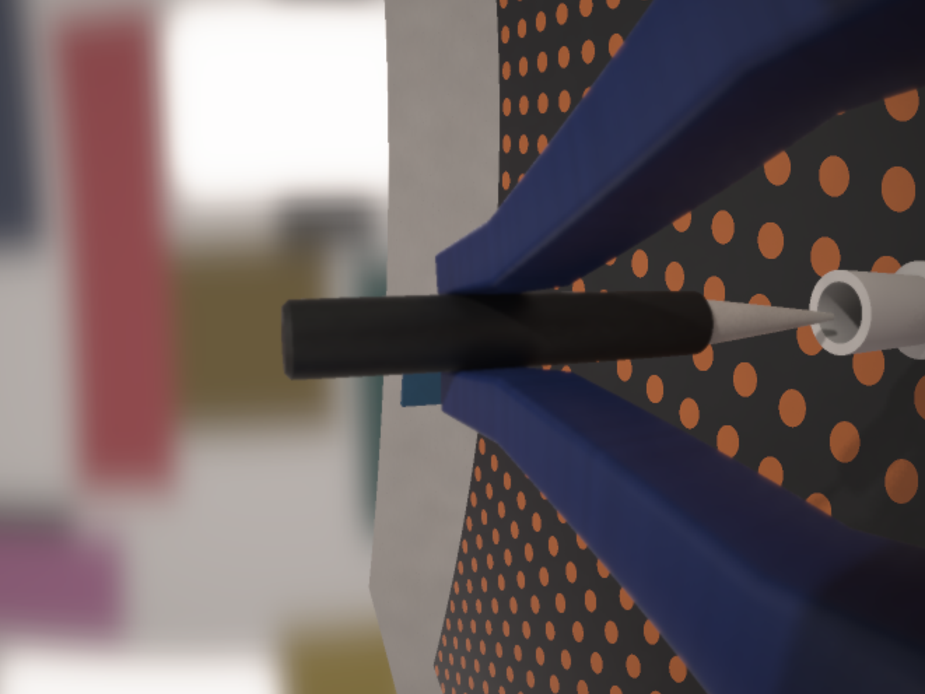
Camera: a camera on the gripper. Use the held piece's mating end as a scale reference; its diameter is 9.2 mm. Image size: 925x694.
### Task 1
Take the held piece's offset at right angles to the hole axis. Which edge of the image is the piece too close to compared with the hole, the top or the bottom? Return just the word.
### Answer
bottom

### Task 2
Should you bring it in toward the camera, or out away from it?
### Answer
In toward the camera
